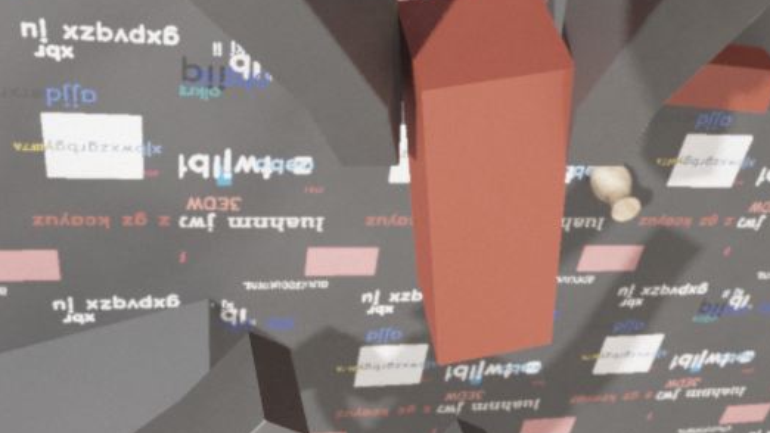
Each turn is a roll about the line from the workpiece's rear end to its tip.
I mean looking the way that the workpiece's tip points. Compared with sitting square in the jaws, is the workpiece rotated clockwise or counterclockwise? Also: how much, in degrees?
Counterclockwise, 13°

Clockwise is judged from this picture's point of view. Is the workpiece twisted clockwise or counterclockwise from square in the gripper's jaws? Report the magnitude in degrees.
Counterclockwise, 13°

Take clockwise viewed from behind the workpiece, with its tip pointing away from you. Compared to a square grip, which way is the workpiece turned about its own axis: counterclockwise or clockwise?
Counterclockwise

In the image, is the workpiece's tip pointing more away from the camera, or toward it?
Away

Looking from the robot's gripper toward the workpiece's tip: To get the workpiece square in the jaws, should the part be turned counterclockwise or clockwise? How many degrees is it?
Clockwise, 13°
